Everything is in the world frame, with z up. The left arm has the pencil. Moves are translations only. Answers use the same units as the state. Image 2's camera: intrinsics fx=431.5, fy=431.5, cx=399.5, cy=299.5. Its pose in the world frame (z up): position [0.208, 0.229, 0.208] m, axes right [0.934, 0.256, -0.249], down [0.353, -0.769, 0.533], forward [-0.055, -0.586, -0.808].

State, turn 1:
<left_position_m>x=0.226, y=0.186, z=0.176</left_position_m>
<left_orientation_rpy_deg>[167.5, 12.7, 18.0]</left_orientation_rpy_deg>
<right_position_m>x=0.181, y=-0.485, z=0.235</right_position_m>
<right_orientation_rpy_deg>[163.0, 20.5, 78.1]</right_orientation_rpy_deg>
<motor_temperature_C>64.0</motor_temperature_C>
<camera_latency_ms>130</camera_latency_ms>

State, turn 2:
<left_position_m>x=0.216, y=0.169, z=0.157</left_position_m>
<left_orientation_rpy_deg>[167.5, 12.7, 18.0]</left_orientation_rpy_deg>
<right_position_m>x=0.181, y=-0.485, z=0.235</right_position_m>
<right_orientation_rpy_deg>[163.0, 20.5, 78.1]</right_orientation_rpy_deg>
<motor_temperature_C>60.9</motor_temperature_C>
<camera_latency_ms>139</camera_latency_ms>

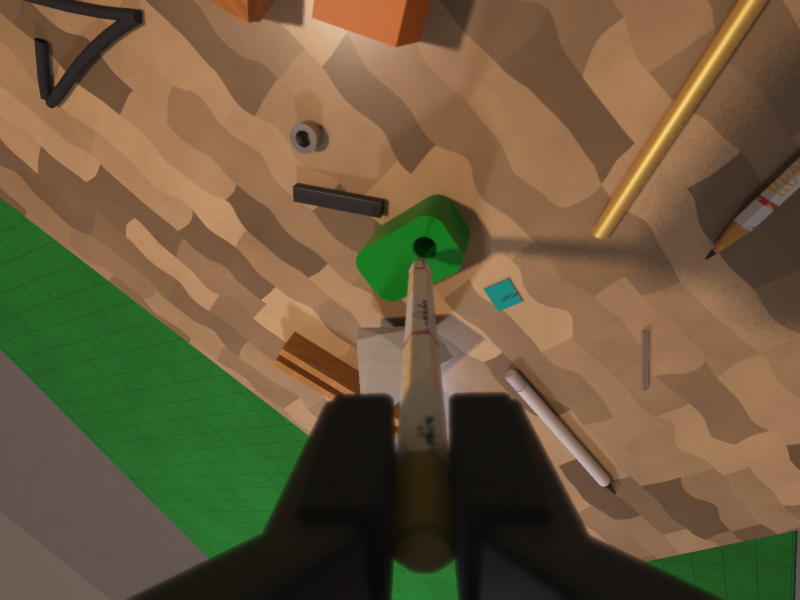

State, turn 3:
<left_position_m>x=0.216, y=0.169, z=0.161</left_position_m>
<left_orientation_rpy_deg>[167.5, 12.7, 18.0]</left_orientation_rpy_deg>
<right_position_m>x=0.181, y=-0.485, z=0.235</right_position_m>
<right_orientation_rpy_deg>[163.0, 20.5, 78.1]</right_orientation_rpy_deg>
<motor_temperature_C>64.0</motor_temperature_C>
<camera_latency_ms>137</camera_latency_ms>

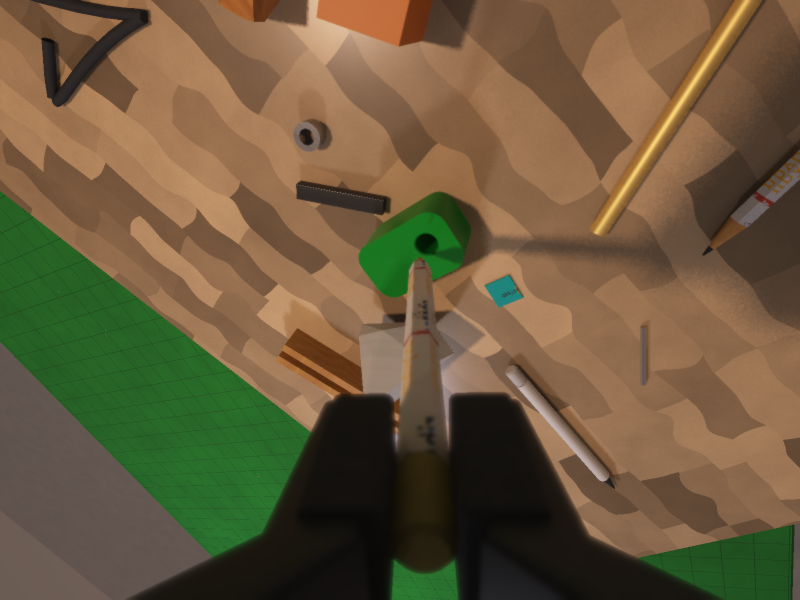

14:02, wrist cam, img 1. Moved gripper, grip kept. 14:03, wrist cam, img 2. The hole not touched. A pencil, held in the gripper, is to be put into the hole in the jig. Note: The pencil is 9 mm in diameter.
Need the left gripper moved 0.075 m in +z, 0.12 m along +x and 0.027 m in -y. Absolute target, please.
x=0.336, y=0.142, z=0.236
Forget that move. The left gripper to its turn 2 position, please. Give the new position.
x=0.216, y=0.169, z=0.157
